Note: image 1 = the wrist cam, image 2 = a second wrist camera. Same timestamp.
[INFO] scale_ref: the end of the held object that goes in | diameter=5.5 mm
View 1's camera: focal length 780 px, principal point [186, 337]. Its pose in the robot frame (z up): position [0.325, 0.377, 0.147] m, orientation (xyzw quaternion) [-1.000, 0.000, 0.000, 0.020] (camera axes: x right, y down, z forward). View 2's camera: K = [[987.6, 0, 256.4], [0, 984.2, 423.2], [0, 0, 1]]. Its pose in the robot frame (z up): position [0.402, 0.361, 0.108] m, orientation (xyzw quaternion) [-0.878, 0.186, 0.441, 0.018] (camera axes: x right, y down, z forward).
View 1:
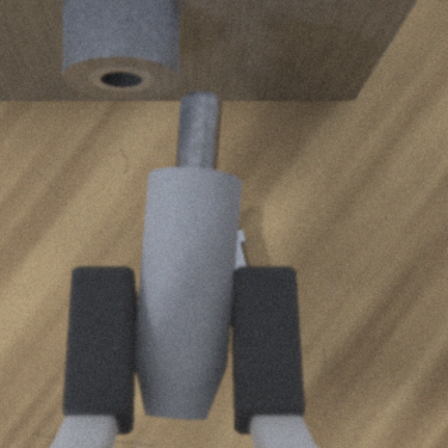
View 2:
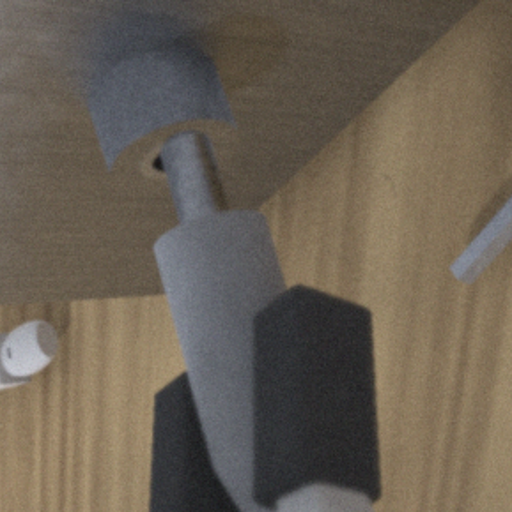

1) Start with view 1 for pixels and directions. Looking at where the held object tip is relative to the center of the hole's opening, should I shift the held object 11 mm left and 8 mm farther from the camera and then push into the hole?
No. Tilt the held object's back end 5° right, pivoting on its tip. Then make that move, and guide it straight in.
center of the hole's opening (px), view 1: [121, 79]
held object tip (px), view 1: [201, 96]
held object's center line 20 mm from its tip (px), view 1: [189, 248]
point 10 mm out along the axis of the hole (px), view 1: [121, 150]
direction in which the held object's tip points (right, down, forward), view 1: [0.08, -1.00, 0.04]
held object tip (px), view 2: [183, 139]
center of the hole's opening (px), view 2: [175, 158]
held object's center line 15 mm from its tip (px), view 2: [220, 270]
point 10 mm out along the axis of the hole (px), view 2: [200, 232]
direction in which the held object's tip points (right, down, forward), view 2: [-0.27, -0.95, 0.13]
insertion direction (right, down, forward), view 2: [-0.31, -0.93, 0.19]
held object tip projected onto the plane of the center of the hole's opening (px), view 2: [169, 99]
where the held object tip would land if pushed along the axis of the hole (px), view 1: [201, 59]
